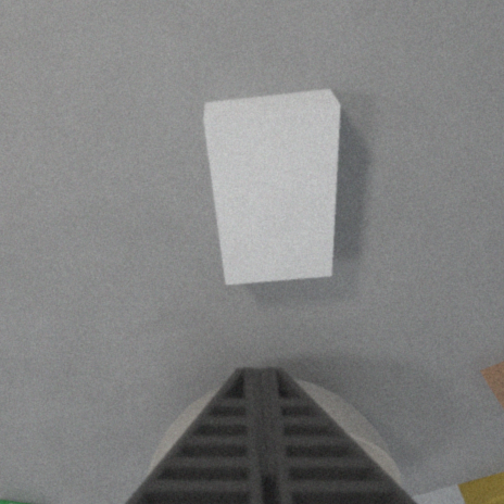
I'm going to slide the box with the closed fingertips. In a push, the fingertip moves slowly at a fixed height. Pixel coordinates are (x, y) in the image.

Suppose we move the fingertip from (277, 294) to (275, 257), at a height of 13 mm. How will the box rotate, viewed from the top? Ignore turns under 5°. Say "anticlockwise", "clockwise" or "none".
none

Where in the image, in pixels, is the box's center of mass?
(273, 195)

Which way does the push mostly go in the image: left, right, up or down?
up
